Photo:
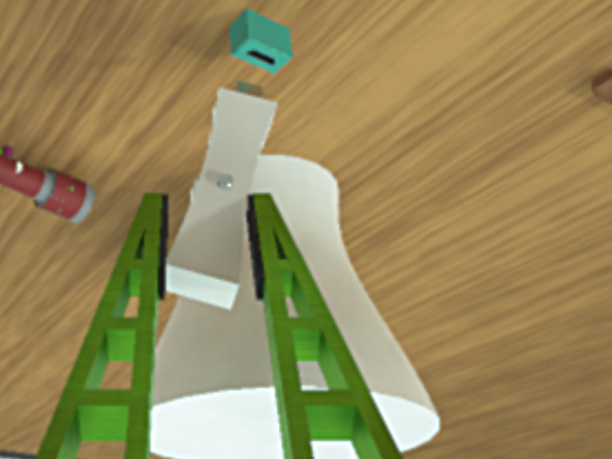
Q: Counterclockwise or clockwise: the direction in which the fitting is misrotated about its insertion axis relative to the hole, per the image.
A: counterclockwise
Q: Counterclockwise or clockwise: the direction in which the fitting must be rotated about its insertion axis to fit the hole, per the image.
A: clockwise
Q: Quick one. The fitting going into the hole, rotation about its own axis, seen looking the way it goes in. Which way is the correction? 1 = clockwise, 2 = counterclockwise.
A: 1
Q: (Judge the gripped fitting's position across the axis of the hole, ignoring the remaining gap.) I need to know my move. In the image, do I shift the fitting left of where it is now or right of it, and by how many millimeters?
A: Right of it, 3.9 mm
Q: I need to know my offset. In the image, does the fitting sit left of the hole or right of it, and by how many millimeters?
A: Left of it, 3.9 mm
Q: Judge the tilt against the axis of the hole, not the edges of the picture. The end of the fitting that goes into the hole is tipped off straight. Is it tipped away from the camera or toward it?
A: away
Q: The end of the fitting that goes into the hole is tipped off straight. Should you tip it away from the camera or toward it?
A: toward
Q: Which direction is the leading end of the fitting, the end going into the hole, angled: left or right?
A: right
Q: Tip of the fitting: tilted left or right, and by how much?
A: Right by 12°
